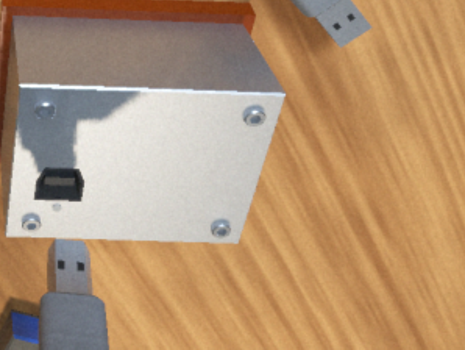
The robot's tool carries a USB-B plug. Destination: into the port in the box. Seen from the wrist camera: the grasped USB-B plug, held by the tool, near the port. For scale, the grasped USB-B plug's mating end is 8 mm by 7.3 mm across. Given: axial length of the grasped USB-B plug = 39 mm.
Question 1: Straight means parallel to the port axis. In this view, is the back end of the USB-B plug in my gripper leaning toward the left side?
Yes
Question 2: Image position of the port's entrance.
[59, 184]
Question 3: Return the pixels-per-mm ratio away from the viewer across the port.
3.3
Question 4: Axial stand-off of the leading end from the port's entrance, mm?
14.6 mm
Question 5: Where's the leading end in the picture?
[68, 252]
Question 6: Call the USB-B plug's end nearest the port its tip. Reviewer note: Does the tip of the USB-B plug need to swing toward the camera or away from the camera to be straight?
The tip needs to swing 4° toward the camera.
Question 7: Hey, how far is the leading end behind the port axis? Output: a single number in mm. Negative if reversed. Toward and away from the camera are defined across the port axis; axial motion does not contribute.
1.3
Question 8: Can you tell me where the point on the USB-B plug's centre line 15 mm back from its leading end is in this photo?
[71, 329]
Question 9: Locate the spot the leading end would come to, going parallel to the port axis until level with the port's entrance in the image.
[59, 188]
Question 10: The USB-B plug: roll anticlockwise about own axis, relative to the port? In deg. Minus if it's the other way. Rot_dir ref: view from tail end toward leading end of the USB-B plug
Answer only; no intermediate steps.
3
